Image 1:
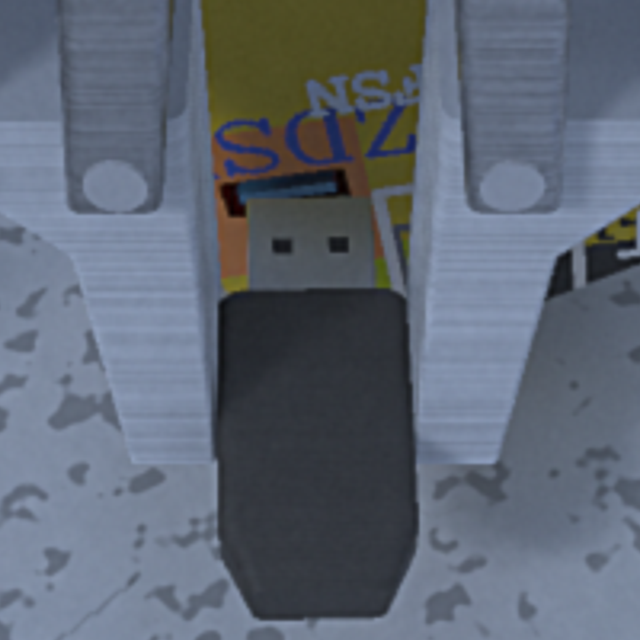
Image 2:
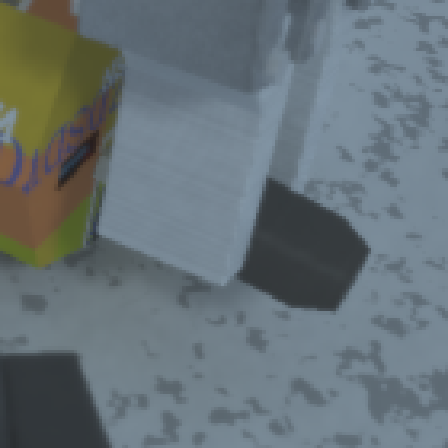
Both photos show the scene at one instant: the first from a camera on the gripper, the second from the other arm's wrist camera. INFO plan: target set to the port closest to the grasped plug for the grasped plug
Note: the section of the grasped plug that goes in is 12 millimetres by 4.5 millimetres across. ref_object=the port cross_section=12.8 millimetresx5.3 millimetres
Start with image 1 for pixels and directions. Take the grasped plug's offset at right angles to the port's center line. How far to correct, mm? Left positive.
2.3 mm

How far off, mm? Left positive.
-2.3 mm

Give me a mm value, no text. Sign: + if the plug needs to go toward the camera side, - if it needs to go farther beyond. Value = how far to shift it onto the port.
-2.2

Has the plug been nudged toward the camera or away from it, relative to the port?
Toward it

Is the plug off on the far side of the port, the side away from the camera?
No

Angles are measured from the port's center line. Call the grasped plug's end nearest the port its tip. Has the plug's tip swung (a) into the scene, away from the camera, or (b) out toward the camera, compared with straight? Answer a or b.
b

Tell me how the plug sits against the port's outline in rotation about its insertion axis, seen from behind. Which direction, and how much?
Clockwise, 10 degrees
